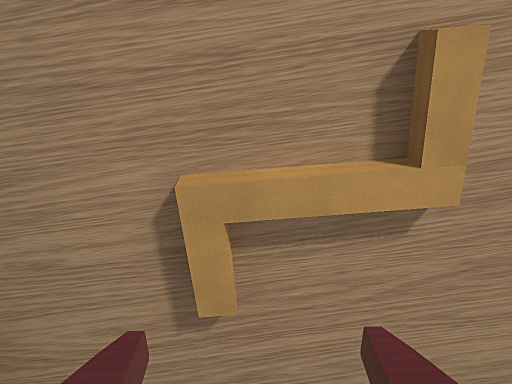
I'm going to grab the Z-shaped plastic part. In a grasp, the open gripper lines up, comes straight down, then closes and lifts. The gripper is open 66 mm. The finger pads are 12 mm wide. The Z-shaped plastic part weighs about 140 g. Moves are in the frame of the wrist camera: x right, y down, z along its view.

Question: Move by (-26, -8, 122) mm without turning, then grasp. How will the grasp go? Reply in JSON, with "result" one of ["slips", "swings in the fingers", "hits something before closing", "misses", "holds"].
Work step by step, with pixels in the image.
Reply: Open fingertips: (166, 250) and (266, 248)
Their height above the table: 10 mm
Way in: clear.
The fingers overlap it by 10 mm from their tips.
Width at the pads: 26 mm
Once gripped, the pads press on it about 5° from head-on.
Weight: about 140 g
Center of mass: (316, 190), 80 mm horizontally from the middle of where it's gripped
The pads can hold that.
Answer: {"result": "holds"}

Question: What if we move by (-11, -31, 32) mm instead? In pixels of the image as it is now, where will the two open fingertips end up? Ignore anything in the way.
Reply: (144, 230) and (309, 227)
